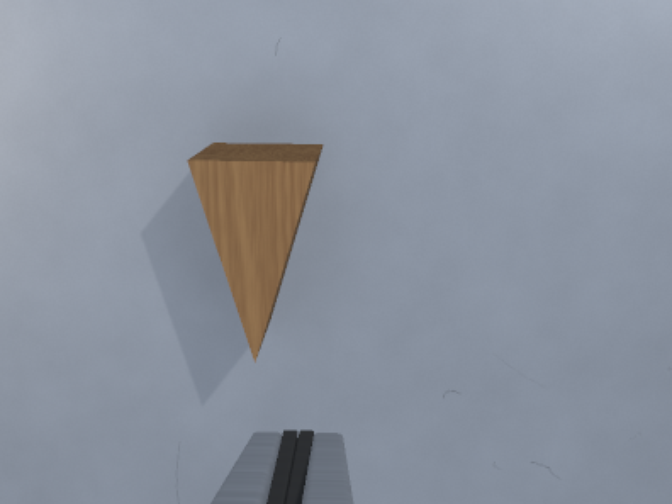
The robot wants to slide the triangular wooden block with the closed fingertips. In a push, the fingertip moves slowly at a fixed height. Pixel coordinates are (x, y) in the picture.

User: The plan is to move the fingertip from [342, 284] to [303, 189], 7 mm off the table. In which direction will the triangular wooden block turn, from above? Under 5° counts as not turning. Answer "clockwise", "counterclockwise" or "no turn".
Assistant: counterclockwise
